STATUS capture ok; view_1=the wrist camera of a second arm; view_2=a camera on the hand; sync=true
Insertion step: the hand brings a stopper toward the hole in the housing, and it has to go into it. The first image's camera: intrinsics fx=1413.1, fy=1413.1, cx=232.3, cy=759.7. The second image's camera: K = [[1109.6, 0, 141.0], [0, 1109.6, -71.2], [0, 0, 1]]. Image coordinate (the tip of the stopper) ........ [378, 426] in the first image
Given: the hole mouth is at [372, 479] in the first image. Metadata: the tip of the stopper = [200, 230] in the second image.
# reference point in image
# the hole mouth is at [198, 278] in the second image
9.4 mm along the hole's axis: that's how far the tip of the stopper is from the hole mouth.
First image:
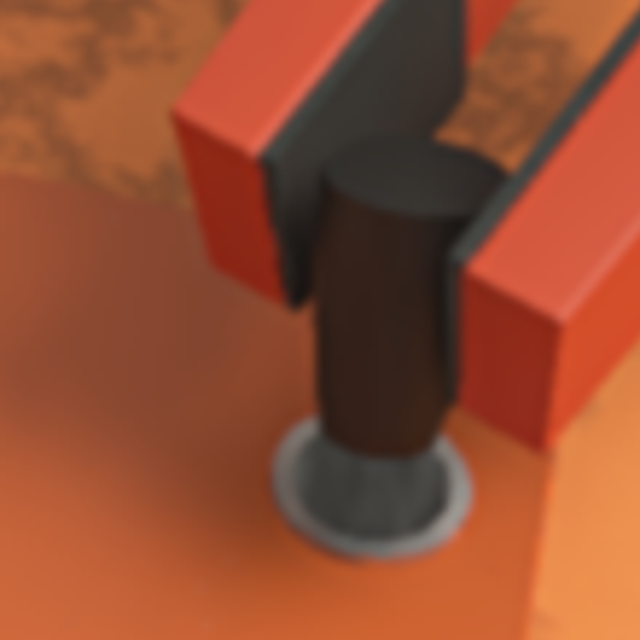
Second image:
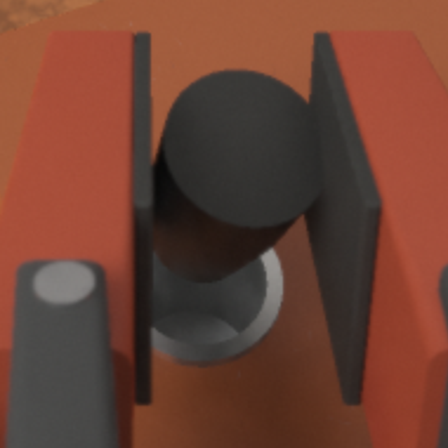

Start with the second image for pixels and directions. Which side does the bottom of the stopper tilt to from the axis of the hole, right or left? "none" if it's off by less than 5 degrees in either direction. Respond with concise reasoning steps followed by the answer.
Bottom at [200, 230]
20 mm back along its center line: [234, 168]
If it were straight, that would be at [206, 136]
The difference has a component of 29.4 px right
At about 8.97 px/mm, that's 29.4 / 8.97 = 3.3 mm
Its back end leans asin(3.3 / 20) = 9° that way, so its bottom points left
=> Left
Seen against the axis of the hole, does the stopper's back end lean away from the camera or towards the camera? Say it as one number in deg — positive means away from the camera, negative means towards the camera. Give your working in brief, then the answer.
Bottom at [200, 230]
20 mm back along its center line: [234, 168]
If it were straight, that would be at [206, 136]
The difference has a component of 26.2 px towards the camera
At about 7.47 px/mm, that's 26.2 / 7.47 = 3.5 mm
Its back end leans asin(3.5 / 20) = 10° that way, so its bottom points away from the camera
=> -10
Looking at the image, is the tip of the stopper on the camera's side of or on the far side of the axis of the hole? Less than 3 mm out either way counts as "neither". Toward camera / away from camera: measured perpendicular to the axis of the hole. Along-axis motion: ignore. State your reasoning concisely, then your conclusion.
The second image: bottom at [200, 230], hole at [198, 278]
The first image: bottom at [378, 426], hole at [372, 479]
Let g be the gap along the axis, d the offset away from the second image's camera, and s the offset to the right in the second image
s ≈ -0.2 mm
In the second image it looks 5.7 mm out along the axis: 0.48 g + 0.88 d = 5.7
In the first image it looks 5.5 mm out along the axis: 0.69 g - 0.62 d + 0.37 s = 5.5
Solving: g = 9.3 mm, d = 1.4 mm
=> neither
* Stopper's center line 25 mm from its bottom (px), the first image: [417, 188]
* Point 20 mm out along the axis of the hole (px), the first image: [403, 340]
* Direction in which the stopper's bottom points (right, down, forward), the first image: [-0.07, 0.71, 0.70]
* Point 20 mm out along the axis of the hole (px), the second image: [204, 193]
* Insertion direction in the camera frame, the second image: [0.00, 0.72, 0.69]
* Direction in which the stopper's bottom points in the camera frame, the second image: [-0.15, 0.57, 0.81]
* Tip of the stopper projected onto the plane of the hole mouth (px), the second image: [197, 268]
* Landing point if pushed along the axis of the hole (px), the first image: [365, 487]
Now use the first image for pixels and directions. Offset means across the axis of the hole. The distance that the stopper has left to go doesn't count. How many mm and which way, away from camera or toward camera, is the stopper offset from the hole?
1.3 mm toward the camera.
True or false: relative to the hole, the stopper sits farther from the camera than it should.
False
